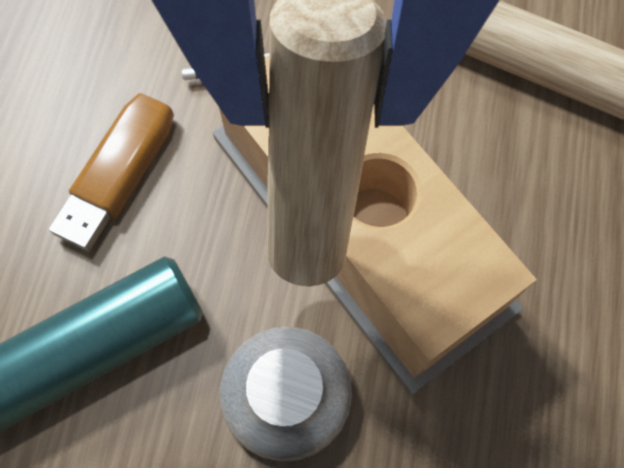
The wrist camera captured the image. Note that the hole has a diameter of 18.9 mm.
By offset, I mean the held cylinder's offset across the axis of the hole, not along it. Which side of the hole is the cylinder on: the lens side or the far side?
the lens side
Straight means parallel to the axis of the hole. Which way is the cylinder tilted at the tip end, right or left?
Left
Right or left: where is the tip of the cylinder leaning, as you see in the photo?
left
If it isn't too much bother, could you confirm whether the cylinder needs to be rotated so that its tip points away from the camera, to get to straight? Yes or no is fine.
Yes
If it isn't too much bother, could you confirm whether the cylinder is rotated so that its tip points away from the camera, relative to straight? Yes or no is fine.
No
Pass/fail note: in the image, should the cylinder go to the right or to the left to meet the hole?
To the right
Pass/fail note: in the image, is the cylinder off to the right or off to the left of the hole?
Off to the left
